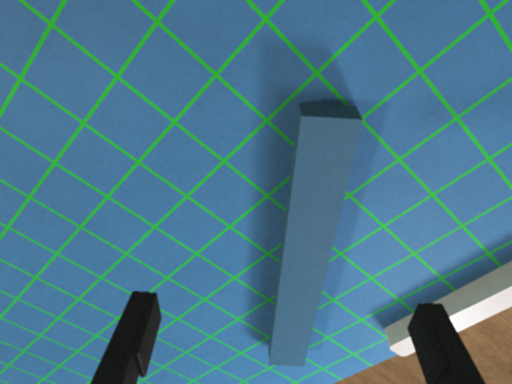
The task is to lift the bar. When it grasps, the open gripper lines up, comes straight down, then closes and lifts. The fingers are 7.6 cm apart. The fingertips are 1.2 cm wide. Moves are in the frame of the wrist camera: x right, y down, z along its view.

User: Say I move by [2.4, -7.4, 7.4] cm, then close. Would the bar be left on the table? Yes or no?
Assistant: No

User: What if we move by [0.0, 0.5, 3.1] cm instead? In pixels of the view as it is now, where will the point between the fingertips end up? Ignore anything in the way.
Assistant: [279, 298]

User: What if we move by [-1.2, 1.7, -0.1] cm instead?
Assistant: [246, 367]
